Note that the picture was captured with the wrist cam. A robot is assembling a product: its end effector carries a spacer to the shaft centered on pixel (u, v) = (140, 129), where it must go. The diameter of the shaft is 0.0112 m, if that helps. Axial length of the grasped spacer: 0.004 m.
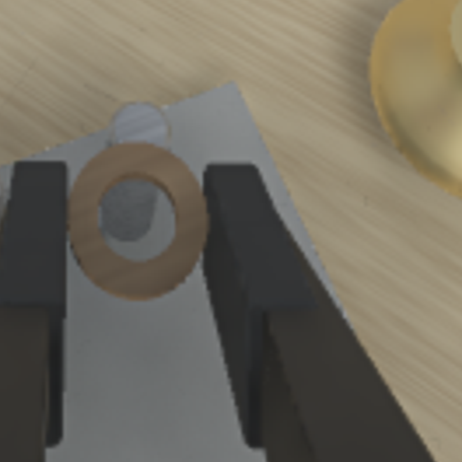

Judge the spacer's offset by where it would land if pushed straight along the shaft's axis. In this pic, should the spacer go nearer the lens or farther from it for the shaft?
Farther
